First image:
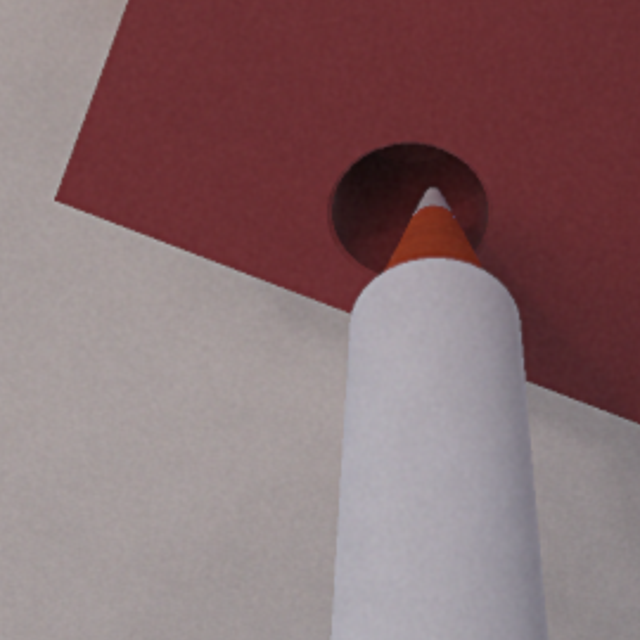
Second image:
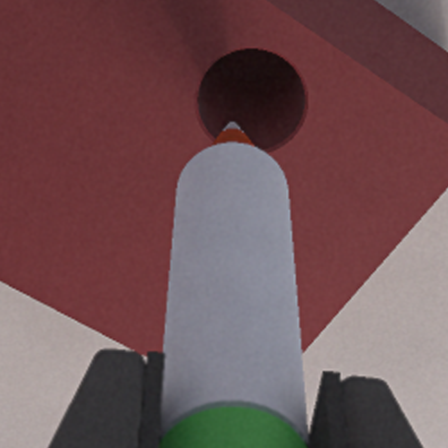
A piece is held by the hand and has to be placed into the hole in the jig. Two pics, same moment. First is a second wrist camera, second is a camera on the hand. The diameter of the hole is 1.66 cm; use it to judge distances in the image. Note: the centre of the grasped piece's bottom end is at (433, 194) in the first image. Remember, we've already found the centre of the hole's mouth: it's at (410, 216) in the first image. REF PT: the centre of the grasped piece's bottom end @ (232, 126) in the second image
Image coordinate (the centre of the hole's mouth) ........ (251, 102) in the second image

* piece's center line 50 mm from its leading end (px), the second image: (232, 297)
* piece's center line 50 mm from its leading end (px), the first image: (438, 537)
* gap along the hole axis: 1.6 mm
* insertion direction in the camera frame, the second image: [0.00, -0.66, 0.75]
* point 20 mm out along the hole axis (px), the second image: (252, 164)

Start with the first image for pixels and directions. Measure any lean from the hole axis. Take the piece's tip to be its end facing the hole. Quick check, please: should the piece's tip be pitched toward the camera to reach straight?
No

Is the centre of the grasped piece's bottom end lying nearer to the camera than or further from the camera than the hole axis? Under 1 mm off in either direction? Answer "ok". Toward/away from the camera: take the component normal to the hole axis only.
nearer

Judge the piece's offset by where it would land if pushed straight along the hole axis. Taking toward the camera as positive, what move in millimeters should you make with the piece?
-3.5 mm
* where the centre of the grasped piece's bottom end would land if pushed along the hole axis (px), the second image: (232, 122)
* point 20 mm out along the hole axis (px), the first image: (408, 322)
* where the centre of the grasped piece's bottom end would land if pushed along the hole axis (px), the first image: (433, 186)

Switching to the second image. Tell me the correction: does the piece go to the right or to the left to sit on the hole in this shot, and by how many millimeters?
To the right, 2.9 millimeters

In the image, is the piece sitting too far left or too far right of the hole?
Left
